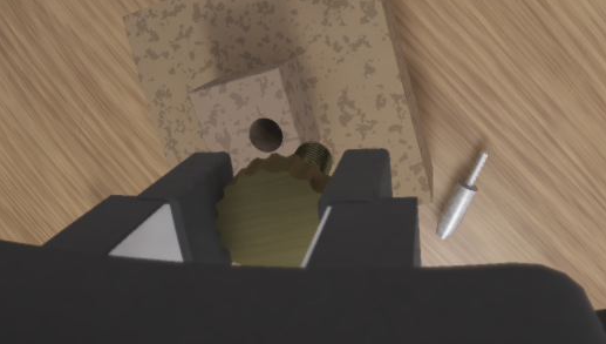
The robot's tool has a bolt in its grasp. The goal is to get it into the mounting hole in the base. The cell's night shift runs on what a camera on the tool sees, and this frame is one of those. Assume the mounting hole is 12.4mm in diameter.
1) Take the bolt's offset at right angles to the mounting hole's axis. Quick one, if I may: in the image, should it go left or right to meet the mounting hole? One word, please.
left

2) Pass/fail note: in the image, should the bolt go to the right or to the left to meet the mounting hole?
To the left

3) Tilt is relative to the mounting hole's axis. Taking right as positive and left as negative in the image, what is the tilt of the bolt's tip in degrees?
-2°

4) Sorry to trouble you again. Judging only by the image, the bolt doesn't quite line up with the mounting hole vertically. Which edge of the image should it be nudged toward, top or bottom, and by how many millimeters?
Top, 1.3 mm

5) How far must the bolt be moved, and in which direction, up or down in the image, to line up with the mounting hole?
1.3 mm up

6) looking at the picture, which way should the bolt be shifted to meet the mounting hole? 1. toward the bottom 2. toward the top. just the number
2
